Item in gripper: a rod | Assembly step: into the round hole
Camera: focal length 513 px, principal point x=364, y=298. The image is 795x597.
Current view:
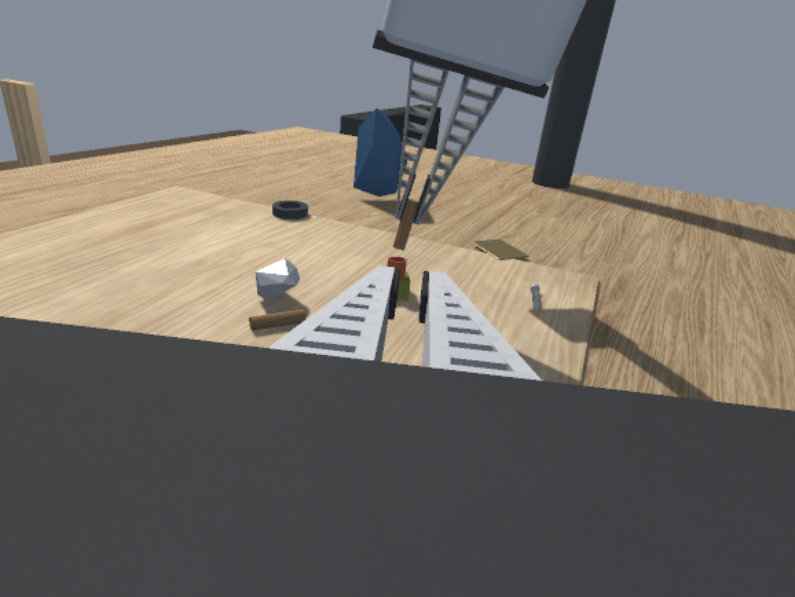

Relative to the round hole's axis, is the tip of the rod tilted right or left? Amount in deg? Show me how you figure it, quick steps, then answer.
Tip at x=398, y=247
30 mm back along its center line: x=412, y=202
If it were straight, that would be at x=402, y=201
The difference has a component of 9.4 px right
At about 1.62 px/mm, that's 9.4 / 1.62 = 5.8 mm
Its back end leans asin(5.8 / 30) = 11° that way, so its tip points left
Answer: left, 11°
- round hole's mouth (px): x=397, y=259
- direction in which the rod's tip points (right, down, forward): [-0.26, 0.90, 0.36]
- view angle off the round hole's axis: 73°
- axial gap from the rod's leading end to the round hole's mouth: 8.6 mm
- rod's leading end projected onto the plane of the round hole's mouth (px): x=397, y=260
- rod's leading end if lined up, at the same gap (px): x=398, y=246
